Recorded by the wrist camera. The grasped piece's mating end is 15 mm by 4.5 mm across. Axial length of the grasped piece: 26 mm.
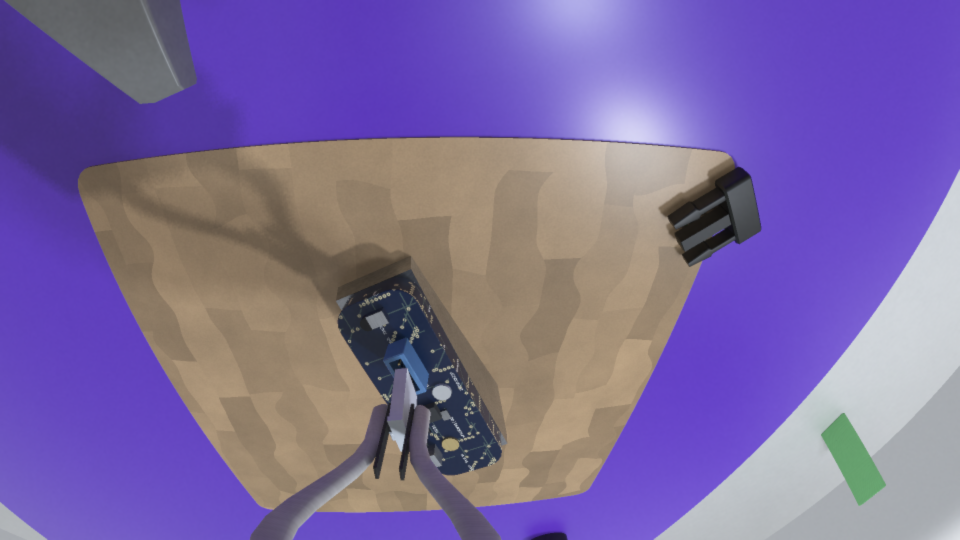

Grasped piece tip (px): (406, 382)
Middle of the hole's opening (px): (404, 376)
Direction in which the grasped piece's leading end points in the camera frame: [-0.05, -0.50, 0.86]
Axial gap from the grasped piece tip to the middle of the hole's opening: 1.7 mm
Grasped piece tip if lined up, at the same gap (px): (404, 379)
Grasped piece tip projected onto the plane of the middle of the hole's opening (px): (406, 380)

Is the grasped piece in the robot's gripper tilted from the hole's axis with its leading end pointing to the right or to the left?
Left

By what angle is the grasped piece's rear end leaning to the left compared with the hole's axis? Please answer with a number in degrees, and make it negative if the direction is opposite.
-5

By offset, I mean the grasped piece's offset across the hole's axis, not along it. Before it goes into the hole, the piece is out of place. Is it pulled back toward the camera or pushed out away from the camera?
Pushed out

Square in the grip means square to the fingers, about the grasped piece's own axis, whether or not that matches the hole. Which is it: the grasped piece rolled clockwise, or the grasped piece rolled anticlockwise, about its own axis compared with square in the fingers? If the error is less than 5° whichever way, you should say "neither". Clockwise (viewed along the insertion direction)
Anticlockwise

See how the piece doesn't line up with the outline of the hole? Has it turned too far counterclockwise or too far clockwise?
clockwise

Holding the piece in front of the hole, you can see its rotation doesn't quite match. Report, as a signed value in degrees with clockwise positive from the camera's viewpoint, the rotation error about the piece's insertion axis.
+15 degrees

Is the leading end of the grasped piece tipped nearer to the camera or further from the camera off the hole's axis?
Nearer

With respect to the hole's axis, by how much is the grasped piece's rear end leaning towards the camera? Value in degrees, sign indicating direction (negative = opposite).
-7

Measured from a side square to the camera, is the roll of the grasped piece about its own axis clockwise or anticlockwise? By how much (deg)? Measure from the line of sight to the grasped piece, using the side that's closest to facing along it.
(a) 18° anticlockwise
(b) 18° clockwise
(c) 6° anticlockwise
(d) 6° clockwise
a
